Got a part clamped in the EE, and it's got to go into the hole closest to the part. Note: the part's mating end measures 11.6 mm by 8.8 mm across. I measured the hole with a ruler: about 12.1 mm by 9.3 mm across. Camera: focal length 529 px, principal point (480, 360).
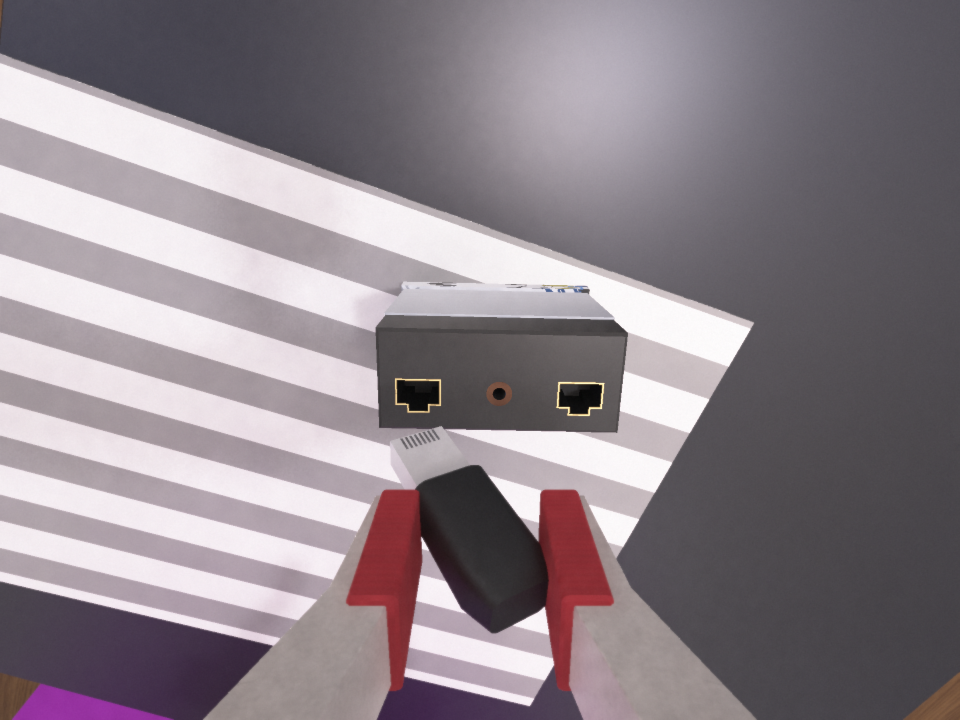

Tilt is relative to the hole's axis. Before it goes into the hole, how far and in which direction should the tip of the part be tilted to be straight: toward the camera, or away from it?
8° away from the camera
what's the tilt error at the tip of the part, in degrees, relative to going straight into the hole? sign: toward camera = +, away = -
+8°
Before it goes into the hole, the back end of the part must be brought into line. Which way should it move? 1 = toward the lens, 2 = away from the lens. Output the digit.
1
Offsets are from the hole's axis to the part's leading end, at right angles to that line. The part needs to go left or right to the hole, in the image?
Left
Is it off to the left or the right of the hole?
right
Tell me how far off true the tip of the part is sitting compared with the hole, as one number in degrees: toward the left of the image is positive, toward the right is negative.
33°
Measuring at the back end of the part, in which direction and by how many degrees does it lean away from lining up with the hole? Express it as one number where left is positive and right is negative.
-33°
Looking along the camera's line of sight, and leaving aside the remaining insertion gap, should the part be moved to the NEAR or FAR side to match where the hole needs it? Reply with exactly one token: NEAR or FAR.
FAR
